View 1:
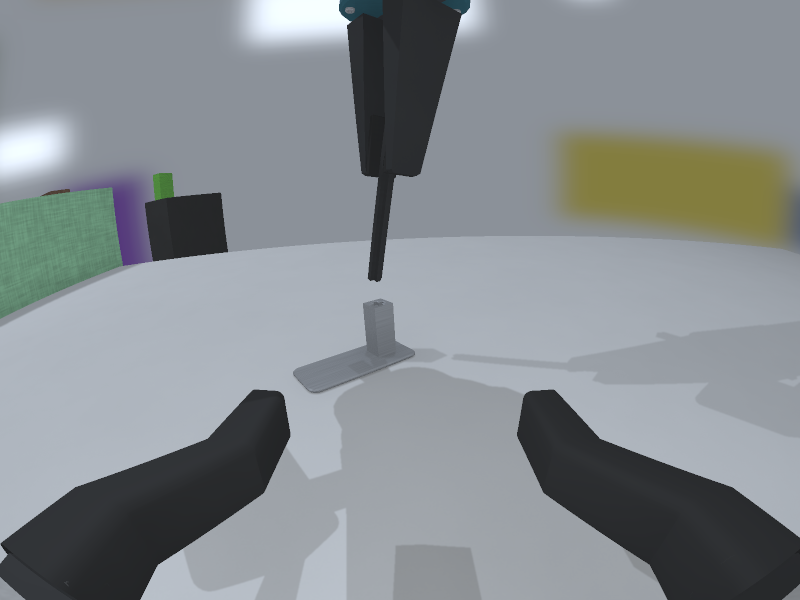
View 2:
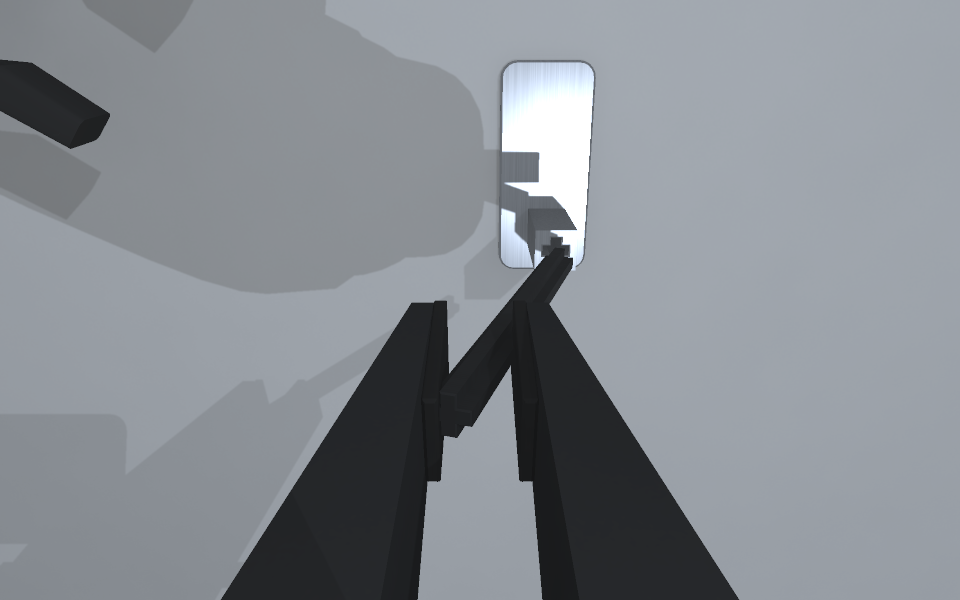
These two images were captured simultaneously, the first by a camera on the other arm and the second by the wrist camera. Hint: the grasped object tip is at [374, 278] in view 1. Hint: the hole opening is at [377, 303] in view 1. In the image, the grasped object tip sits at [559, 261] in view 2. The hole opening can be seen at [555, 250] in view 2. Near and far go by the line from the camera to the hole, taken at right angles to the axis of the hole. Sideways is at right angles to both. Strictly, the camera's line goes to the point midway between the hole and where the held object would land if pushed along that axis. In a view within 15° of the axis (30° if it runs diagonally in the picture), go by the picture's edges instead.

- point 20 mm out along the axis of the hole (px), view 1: [375, 267]
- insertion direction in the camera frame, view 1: [0.05, 0.95, 0.32]
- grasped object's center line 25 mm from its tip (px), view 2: [538, 290]
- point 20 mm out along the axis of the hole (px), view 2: [564, 272]
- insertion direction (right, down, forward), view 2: [0.00, -0.35, 0.94]
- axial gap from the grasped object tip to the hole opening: 14 mm
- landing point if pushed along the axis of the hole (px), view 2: [553, 246]
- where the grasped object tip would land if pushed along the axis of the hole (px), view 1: [376, 303]
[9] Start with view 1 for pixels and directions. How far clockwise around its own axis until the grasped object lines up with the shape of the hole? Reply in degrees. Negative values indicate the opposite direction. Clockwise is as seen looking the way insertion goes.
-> 0
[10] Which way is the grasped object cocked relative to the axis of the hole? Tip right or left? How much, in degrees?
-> left, 9°
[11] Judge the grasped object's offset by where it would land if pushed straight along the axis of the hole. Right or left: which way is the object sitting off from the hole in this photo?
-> left
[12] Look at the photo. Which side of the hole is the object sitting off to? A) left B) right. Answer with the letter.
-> A
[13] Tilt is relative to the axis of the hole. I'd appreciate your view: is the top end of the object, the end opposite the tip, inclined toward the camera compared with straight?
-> Yes
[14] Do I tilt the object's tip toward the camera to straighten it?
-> Yes.
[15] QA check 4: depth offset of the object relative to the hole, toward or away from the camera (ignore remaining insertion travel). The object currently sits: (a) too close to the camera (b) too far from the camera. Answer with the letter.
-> a
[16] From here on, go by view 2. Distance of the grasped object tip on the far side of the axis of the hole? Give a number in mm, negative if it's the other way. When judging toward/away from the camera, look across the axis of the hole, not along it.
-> -1
